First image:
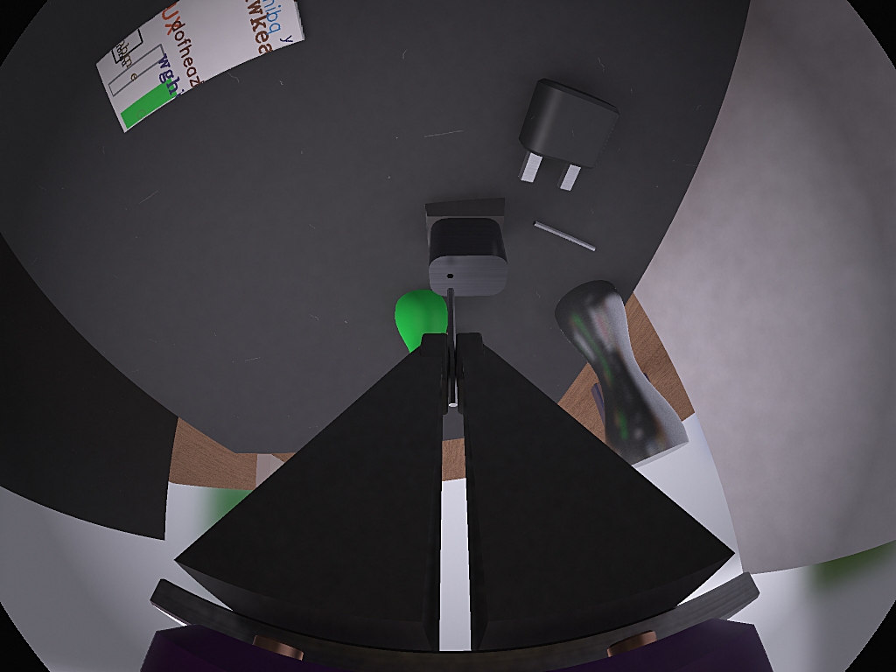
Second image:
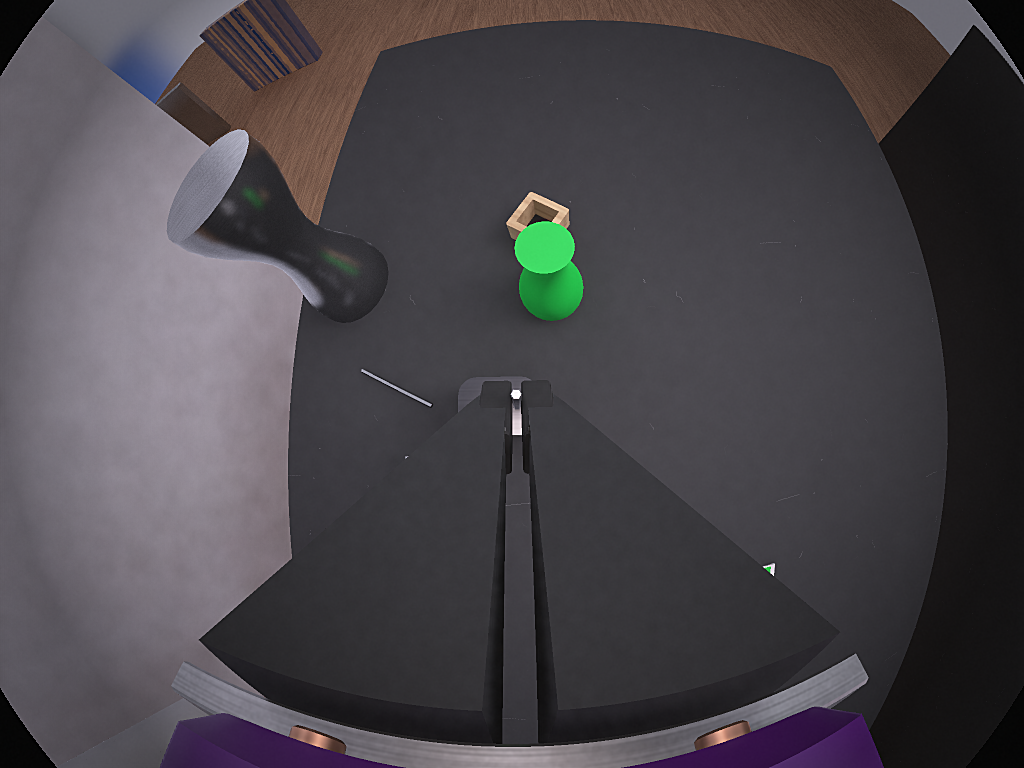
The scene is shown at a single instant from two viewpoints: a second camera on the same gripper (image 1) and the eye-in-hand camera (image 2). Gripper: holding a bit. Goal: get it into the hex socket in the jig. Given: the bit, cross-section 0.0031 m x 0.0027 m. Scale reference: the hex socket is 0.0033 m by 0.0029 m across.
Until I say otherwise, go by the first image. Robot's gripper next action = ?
It's lined up and straight, so guide it straight in.
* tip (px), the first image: (450,289)
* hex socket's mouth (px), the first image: (450,276)
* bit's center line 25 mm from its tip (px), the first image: (451,337)
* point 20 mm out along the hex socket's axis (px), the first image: (450,310)
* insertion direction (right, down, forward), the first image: [-0.01, -0.81, 0.58]
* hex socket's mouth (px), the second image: (517,407)
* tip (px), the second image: (517,406)
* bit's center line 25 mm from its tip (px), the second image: (516,401)
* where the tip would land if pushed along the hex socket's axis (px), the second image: (517,407)
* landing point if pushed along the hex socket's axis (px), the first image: (450,276)
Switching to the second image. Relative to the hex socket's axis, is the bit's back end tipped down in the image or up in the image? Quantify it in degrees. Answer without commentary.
0.0°
